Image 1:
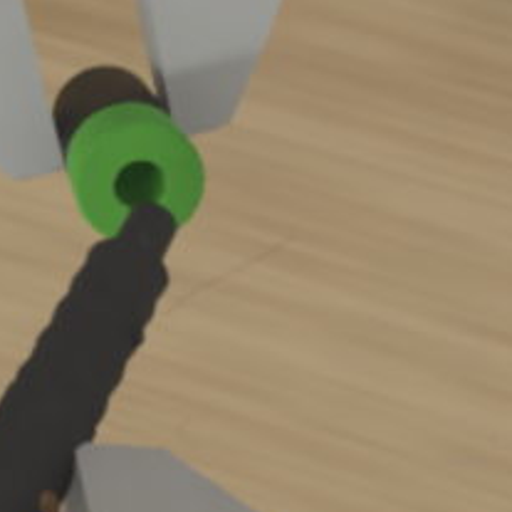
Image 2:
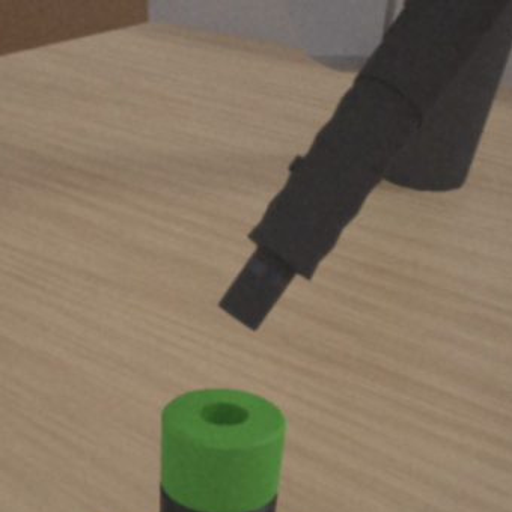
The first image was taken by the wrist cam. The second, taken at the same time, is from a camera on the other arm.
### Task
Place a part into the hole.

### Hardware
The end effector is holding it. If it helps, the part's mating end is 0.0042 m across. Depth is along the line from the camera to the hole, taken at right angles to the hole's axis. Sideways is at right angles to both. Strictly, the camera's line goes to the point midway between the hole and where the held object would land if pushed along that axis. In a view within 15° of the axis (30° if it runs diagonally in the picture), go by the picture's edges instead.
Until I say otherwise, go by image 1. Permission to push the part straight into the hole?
Not yet. Tilt the part's rear end 34° right and 5° toward the camera, pivoting on its tip. Then push it straight in.
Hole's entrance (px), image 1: x=140, y=185
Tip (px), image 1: x=153, y=220
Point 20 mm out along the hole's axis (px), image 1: x=187, y=275
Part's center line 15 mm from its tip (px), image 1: x=85, y=346
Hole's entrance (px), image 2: x=223, y=413
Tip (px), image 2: x=236, y=318
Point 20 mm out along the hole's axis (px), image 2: x=239, y=195
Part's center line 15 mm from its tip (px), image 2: x=339, y=170
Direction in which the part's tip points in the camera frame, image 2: [-0.57, 0.81, 0.17]
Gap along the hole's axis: 10 mm
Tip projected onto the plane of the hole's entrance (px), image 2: x=228, y=415
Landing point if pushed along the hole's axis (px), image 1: x=134, y=183

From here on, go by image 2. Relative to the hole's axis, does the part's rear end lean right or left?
Right

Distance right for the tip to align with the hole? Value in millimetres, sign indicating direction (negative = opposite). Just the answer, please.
0
